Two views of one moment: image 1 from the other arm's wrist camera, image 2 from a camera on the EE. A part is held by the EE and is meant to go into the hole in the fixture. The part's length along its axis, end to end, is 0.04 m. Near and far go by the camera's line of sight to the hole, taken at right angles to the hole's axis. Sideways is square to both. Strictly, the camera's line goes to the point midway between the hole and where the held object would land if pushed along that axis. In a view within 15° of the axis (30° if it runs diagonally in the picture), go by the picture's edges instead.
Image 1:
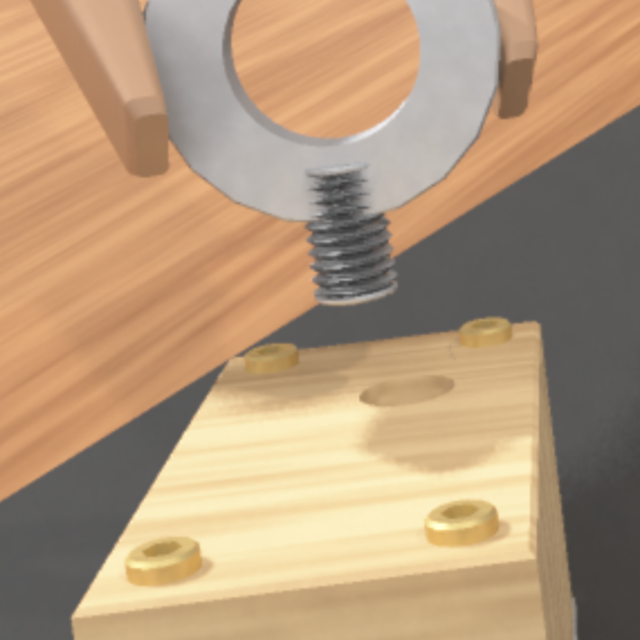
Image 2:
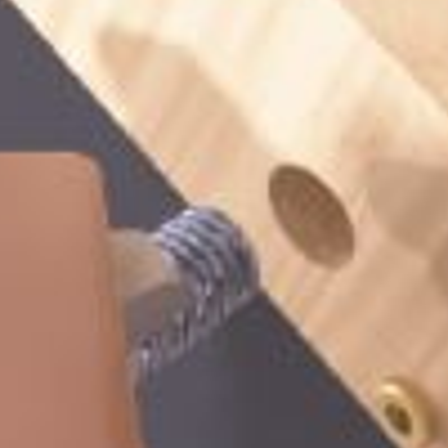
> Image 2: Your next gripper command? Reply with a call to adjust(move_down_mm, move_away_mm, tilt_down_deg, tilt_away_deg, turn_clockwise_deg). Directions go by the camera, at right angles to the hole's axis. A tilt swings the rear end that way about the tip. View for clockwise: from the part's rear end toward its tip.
adjust(2.0, 3.0, 0, 0, 0)
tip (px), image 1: (356, 294)
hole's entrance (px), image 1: (407, 390)
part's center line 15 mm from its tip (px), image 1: (336, 137)
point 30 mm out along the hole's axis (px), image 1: (368, 80)
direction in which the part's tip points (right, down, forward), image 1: [0.10, 0.99, 0.12]
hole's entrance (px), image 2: (311, 216)
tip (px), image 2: (224, 248)
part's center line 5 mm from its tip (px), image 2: (178, 283)
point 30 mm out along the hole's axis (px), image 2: (30, 433)
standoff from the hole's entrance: 10 mm
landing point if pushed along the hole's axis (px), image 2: (313, 181)
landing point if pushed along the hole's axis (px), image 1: (370, 398)

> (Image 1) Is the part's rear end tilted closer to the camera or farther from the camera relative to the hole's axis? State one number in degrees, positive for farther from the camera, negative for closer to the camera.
0

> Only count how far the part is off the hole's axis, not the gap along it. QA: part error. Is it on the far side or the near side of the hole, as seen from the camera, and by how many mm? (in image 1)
Near side, 1 mm

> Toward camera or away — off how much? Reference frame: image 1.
1 mm toward the camera.
